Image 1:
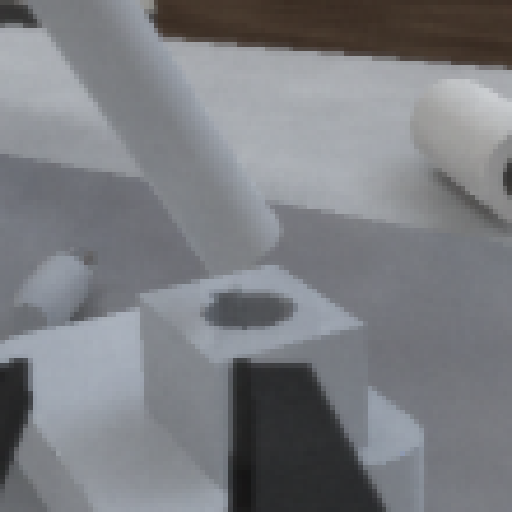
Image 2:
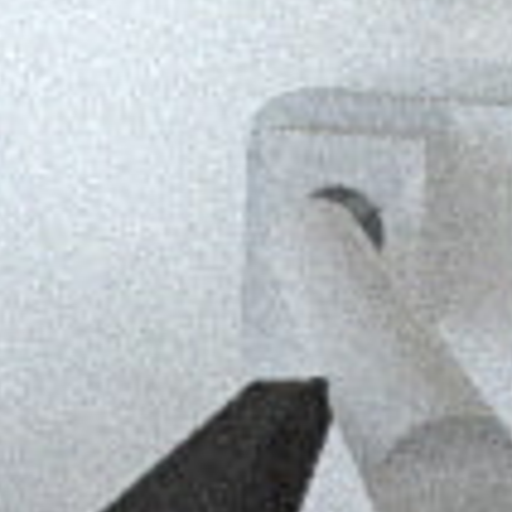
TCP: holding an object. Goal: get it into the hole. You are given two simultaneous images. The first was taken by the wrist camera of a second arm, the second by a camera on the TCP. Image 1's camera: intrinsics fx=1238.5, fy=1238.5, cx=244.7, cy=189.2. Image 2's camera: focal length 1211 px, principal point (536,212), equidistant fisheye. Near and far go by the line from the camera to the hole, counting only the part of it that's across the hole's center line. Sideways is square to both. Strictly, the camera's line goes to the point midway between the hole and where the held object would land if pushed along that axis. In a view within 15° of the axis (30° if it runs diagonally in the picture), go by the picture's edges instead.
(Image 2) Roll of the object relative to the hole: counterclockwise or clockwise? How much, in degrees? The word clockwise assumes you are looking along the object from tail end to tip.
counterclockwise, 3 degrees
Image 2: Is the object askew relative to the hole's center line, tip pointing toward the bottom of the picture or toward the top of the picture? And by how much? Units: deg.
up, 17 degrees
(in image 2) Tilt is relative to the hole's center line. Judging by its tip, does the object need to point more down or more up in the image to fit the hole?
down
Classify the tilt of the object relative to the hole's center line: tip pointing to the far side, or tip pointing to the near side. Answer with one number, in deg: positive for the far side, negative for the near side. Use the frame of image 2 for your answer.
24
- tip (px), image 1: (244,247)
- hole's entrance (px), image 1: (247,309)
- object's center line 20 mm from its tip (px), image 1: (182,153)
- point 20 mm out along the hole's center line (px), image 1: (242,197)
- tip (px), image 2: (314,244)
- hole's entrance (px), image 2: (337,234)
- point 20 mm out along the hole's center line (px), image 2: (293,252)
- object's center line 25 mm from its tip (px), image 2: (341,293)
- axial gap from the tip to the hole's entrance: 11.2 mm
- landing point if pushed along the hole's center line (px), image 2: (338,234)
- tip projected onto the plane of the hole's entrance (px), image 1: (246,309)
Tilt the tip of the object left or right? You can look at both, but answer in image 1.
Left
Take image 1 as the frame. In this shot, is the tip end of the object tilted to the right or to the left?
It's tilted to the right.
